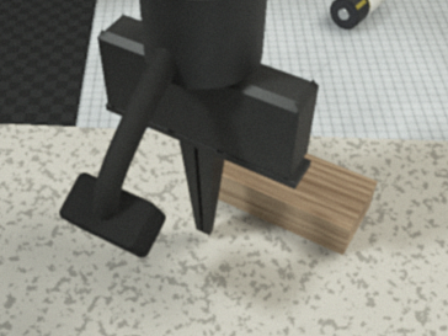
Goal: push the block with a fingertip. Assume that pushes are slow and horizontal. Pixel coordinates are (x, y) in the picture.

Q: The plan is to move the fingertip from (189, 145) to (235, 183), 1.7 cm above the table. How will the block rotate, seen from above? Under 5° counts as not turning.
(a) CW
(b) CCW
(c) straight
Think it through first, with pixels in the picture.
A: In the picture, it goes mostly right.
The center of mass is at (292, 189).
The push's line passes below the center of mass.
Pushing right, below the center of mass, turns it counterclockwise.
Answer: b
